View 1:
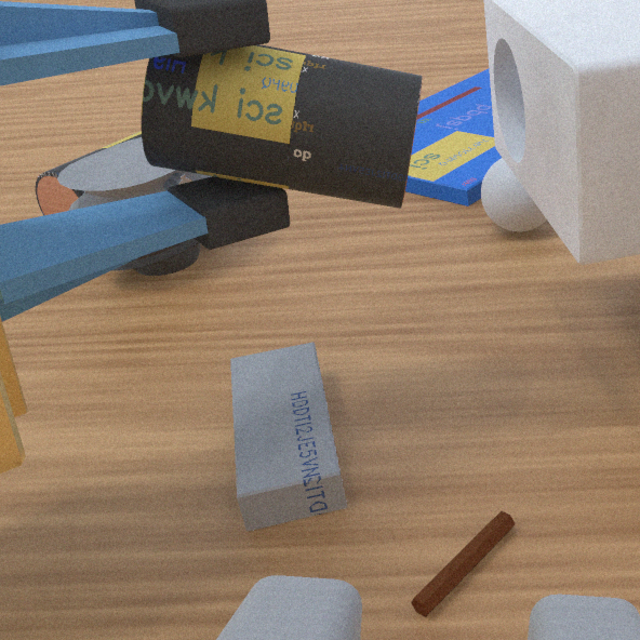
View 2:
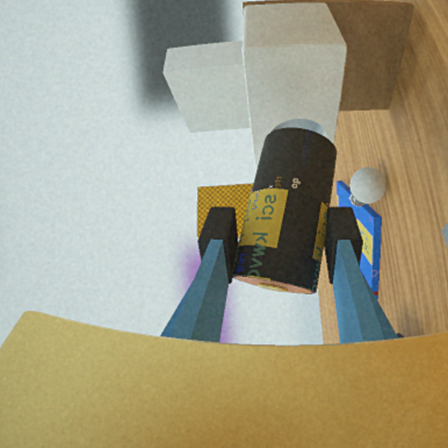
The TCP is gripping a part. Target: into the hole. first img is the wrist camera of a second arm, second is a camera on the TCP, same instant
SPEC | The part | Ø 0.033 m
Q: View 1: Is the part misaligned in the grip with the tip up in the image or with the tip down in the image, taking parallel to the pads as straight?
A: down
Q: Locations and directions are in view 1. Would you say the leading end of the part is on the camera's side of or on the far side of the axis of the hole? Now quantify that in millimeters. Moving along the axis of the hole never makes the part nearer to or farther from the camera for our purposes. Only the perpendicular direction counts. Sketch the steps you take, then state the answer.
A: View 1: tip at [412, 143], hole at [508, 101]
View 2: tip at [300, 148], hole at [297, 140]
Let g be the gap along the axis, d the offset away from view 1's camera, and s the offset downward in view 1
s ≈ 6.9 mm
In view 1 it looks 25.2 mm out along the axis: 0.98 g + 0.22 d = 25.2
In view 2 it looks 3.6 mm out along the axis: 0.72 g + 0.68 d - 0.14 s = 3.6
Solving: g = 31.8 mm, d = -26.9 mm
=> 26.9 mm to the camera's side
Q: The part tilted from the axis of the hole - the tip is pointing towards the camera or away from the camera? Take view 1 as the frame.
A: towards
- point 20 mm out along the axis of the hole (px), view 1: [439, 111]
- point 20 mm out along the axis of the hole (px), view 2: [301, 167]
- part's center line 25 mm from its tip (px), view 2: [290, 199]
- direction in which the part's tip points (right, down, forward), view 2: [0.18, -0.87, 0.45]
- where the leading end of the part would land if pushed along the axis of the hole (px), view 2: [293, 102]
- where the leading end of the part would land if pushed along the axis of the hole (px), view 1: [536, 124]
